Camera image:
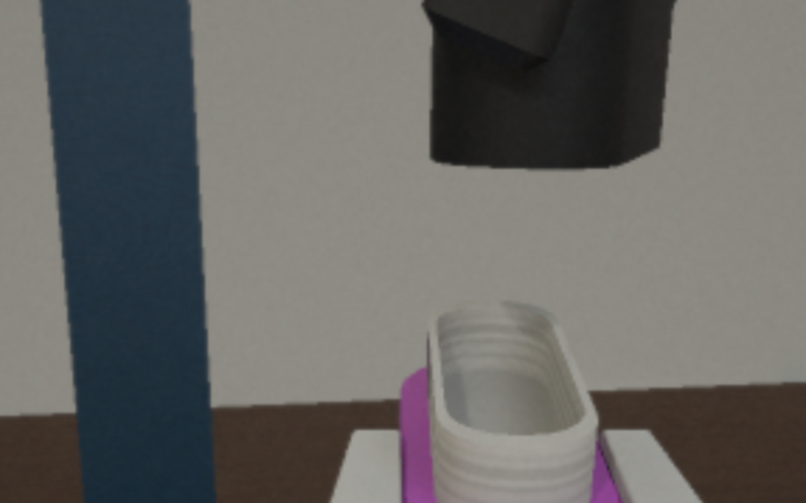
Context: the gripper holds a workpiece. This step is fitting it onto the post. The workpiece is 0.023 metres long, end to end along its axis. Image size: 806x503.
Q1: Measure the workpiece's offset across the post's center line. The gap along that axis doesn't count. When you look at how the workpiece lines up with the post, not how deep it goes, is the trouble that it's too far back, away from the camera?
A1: Yes
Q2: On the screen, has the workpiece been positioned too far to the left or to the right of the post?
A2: It has been positioned too far to the right.
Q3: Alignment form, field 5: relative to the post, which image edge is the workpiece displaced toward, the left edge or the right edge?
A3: Right edge
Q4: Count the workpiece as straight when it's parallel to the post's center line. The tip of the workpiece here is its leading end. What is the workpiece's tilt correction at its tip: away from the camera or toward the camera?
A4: The tip needs 7° away from the camera.
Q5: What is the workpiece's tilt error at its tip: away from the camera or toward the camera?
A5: The tip is off by 7° toward the camera.
